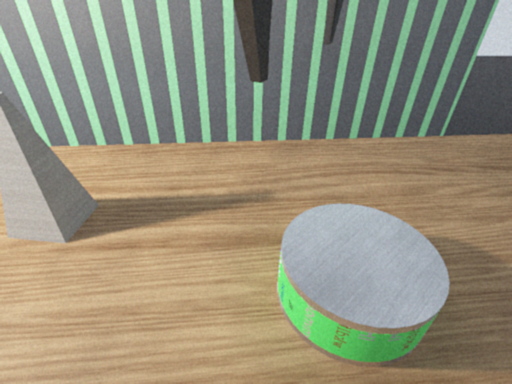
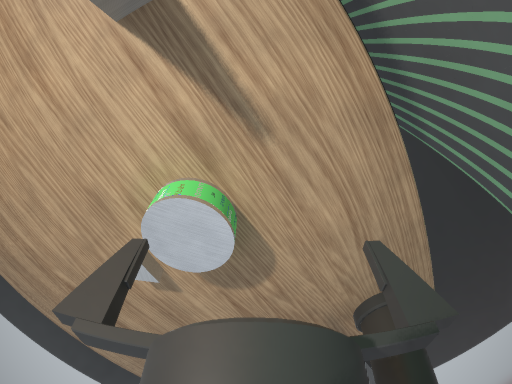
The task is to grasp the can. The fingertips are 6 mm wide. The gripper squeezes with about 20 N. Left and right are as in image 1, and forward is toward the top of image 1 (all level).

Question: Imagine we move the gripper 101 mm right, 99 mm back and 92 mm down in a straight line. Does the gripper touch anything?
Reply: No.
